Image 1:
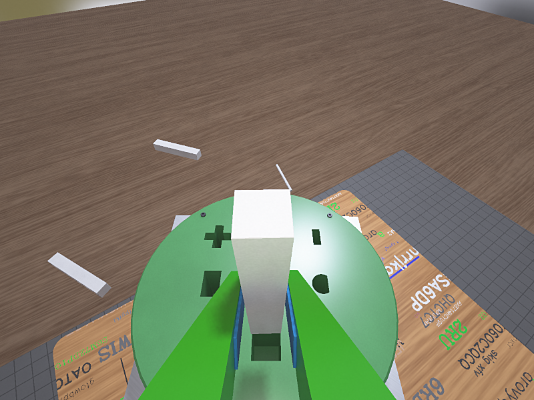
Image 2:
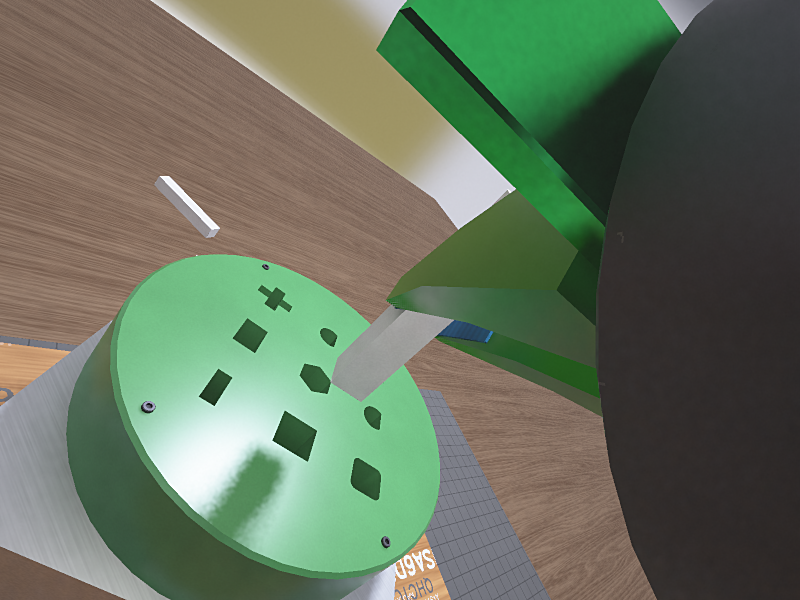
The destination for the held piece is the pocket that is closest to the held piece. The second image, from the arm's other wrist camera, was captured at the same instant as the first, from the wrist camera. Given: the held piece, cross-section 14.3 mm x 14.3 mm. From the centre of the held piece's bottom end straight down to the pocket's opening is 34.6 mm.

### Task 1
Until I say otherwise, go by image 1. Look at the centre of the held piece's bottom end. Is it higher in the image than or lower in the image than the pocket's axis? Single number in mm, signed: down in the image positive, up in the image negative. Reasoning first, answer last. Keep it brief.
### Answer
Tip at (265, 317), pocket at (266, 344)
Gap along the axis ≈ 34.6 mm
Pushed straight in, it lands at (265, 337)
Its miss has a component of 6.5 px up in the image
Scale that way ≈ 1.87 px/mm
Offset = 6.5 / 1.87 = 3.5 mm
So: -3.5

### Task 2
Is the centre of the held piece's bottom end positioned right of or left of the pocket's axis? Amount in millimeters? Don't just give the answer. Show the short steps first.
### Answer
Tip at (265, 317), pocket at (266, 344)
Gap along the axis ≈ 34.6 mm
Pushed straight in, it lands at (265, 337)
Its miss has a component of 0.3 px left
Scale that way ≈ 1.72 px/mm
Offset = 0.3 / 1.72 = 0.2 mm
So: Left, 0.2 mm
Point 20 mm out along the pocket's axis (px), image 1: (266, 334)
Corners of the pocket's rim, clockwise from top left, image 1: (252, 328), (280, 329), (281, 361), (250, 361)
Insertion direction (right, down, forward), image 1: [-0.01, 0.66, 0.75]
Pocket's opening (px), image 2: (295, 435)
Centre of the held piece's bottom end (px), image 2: (348, 379)
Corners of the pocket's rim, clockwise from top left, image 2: (284, 410), (317, 430), (307, 462), (272, 440)
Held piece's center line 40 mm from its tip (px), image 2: (417, 315)
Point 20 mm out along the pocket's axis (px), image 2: (324, 407)
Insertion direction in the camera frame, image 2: [-0.66, 0.66, 0.35]
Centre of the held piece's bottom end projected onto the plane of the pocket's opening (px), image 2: (297, 428)
